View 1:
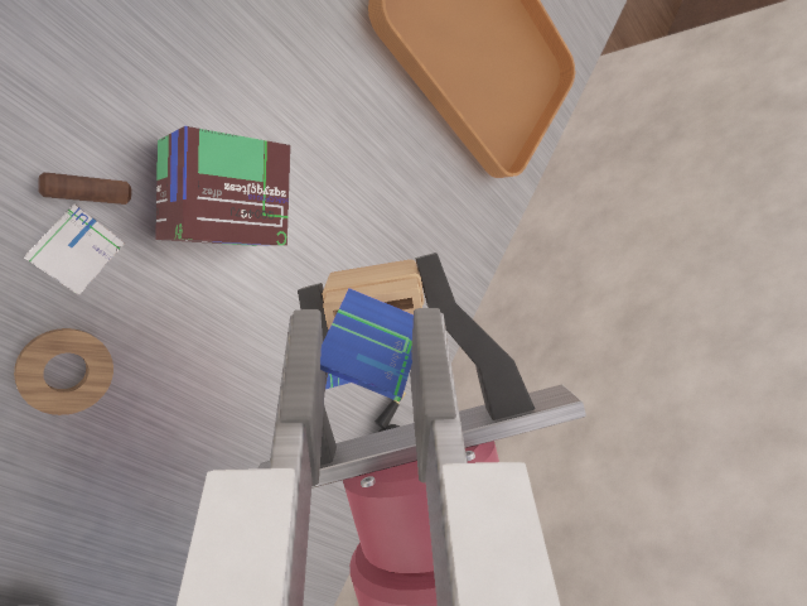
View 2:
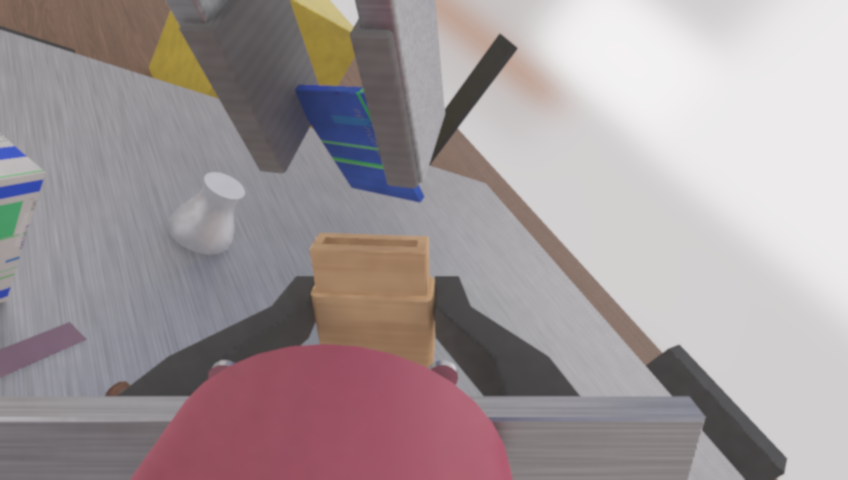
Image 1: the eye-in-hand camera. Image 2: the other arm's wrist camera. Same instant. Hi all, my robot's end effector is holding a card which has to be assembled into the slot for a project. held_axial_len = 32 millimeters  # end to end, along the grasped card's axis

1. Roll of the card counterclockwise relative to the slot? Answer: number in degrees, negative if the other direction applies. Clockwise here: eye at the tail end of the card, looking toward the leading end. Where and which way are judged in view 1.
-31
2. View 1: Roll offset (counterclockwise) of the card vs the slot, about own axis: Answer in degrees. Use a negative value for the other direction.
-31
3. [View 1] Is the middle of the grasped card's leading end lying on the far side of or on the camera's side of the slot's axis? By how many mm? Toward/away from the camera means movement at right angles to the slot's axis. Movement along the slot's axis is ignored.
4.7 mm to the camera's side
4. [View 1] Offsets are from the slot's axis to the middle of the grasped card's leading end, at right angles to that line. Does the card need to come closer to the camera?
No.
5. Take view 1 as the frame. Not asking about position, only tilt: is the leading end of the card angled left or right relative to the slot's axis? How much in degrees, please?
14° right
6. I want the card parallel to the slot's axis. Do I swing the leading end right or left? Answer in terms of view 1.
Left
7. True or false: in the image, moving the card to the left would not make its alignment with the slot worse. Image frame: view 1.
True
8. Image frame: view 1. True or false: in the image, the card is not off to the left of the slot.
True
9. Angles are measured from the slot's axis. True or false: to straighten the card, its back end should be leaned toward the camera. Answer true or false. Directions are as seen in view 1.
true
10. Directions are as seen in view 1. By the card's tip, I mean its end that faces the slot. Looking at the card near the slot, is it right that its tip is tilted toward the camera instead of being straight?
Yes
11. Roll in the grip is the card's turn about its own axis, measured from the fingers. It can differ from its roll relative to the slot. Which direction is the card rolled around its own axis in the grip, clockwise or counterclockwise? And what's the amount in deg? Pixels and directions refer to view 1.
18° clockwise
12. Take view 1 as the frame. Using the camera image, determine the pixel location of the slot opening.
(373, 309)
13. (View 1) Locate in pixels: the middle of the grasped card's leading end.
(385, 305)
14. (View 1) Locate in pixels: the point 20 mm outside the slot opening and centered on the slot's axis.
(372, 328)
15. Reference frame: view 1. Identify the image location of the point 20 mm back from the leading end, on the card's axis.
(368, 350)
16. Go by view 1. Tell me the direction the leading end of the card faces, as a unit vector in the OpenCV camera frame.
[0.20, -0.60, 0.77]
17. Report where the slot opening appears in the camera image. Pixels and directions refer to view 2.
(370, 242)
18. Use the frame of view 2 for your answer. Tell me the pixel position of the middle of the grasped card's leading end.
(386, 192)
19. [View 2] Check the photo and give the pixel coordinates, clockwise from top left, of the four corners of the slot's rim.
(325, 237), (418, 240), (416, 247), (321, 243)
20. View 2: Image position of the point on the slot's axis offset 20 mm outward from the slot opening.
(364, 171)
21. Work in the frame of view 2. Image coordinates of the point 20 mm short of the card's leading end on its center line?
(351, 132)
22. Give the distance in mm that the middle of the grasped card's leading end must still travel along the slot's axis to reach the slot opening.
12.7 mm
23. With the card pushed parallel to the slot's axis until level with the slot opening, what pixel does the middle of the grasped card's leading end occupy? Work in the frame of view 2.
(389, 235)
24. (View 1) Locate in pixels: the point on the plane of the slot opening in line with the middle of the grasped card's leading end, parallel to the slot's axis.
(385, 295)
